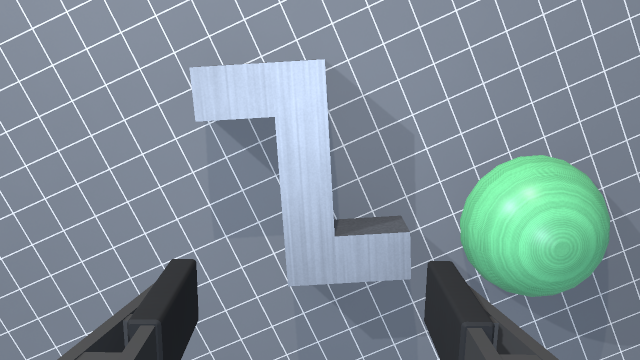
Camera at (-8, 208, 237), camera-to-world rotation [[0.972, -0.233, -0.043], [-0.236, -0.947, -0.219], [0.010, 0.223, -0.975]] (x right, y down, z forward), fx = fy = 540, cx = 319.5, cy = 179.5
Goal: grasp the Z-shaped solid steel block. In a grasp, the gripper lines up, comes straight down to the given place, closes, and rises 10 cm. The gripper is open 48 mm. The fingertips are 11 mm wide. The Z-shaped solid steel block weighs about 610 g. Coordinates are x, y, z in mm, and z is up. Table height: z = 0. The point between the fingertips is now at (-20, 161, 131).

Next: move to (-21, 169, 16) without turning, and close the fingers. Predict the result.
It's held firmly, and lifts cleanly.

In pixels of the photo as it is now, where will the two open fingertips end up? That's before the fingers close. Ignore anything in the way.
(249, 157) and (364, 159)

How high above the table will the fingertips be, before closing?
16 mm

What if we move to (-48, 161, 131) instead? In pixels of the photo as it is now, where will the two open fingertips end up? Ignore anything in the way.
(69, 319) and (295, 321)
